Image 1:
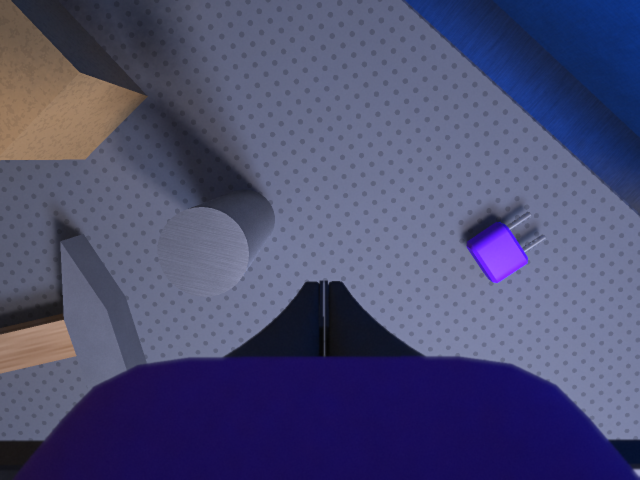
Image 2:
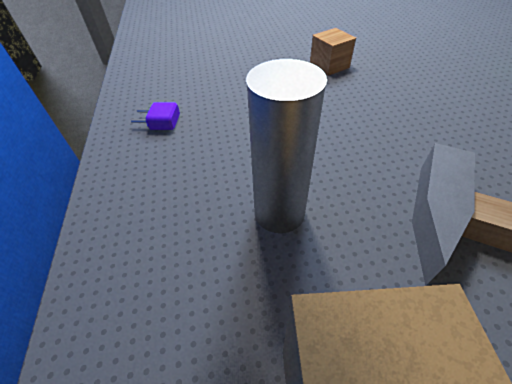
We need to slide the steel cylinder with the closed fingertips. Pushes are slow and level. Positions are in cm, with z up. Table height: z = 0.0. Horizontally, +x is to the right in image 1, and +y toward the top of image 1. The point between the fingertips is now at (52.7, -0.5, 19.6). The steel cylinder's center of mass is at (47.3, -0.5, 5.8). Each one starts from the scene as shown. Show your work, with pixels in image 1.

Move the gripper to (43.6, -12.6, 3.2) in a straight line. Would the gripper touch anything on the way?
Path of the gripper's tip: (324, 306) to (188, 403)
Height above the table: 19.6 cm to 3.2 cm
Nothing is in the way.
Answer: No.

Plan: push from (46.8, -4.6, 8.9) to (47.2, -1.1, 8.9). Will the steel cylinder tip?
Center of mass: (228, 232)
Path: (210, 318) to (216, 253)
The push is 8.9 cm up, and the edge of the base is 2.1 cm past the center of mass.
Tipping takes table friction over about 0.2, and most tables have more.
Answer: Yes
